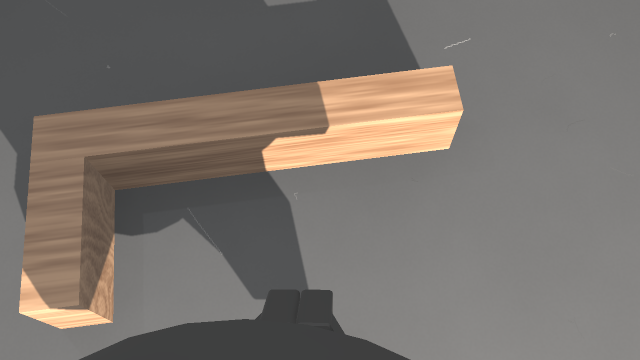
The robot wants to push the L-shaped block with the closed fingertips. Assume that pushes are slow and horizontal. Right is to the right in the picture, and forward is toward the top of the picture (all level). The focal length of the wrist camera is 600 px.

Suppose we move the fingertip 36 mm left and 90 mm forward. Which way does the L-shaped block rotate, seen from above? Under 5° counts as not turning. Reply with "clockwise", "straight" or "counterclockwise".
counterclockwise

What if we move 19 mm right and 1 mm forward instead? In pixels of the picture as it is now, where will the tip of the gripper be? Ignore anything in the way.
(376, 316)

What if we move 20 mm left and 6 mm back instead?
(218, 342)

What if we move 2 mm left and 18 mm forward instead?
(292, 249)
